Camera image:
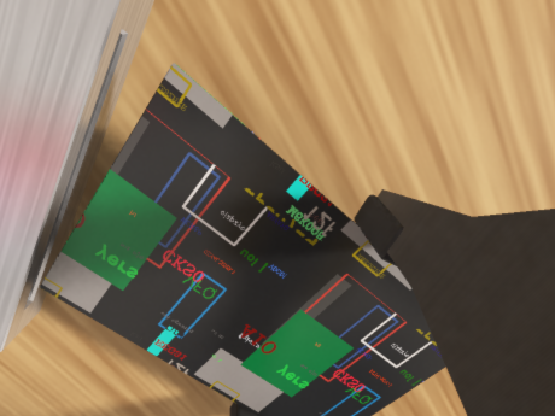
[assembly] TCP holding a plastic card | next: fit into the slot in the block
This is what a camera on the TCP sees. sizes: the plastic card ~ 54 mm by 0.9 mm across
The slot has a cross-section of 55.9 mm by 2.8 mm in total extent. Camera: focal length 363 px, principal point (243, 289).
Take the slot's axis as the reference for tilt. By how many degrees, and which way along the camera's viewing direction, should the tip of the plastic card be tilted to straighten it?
3° away from the camera
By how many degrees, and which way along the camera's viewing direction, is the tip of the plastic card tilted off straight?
3° toward the camera
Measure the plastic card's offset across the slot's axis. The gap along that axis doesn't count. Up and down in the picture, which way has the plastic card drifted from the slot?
Up
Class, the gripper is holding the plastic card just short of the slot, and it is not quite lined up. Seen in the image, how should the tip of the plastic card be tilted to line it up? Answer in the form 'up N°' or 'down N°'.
down 9°
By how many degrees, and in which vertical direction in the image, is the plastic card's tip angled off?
9° up
